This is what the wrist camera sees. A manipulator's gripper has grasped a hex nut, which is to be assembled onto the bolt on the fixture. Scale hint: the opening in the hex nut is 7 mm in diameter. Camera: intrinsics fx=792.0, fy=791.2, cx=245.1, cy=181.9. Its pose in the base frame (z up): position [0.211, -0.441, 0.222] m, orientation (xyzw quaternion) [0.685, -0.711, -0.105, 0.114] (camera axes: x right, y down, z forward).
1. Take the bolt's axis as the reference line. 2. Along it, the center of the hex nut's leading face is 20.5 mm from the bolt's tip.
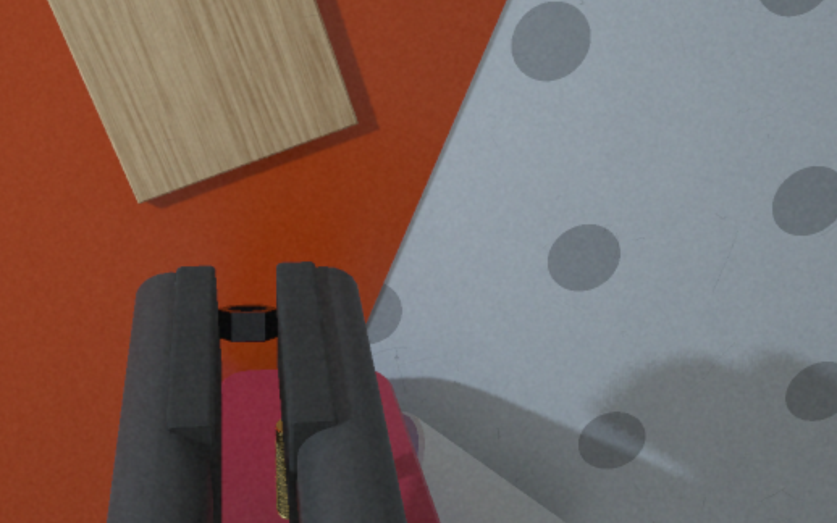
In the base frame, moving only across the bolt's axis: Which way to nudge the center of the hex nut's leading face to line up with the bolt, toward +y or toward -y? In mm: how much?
-y, 8 mm
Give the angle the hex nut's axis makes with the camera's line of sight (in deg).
80°
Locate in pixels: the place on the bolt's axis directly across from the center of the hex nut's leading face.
[290, 327]
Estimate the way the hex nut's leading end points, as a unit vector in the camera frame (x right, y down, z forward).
[0.01, 1.00, -0.02]
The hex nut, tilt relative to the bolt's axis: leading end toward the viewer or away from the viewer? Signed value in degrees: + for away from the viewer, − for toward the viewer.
-19
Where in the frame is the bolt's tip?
[291, 425]
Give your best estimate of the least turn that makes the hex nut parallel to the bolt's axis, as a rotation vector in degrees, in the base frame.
[0, -19, 1]
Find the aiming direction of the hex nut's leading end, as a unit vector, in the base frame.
[-0.95, 0.03, 0.32]
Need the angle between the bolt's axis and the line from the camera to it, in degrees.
55°
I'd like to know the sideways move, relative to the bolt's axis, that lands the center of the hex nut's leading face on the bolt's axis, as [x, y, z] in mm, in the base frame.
[-0.1, -7.7, -3.4]
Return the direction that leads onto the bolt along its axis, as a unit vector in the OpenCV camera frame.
[0.02, 0.95, 0.31]
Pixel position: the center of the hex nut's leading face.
[248, 337]
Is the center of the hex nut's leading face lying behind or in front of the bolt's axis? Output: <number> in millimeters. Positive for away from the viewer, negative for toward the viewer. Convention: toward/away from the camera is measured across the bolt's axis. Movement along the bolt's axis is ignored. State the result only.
-4
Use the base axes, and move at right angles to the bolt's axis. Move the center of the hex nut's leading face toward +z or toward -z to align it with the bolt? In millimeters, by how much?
-z, 3 mm
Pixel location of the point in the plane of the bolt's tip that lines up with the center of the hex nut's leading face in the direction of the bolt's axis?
[250, 437]
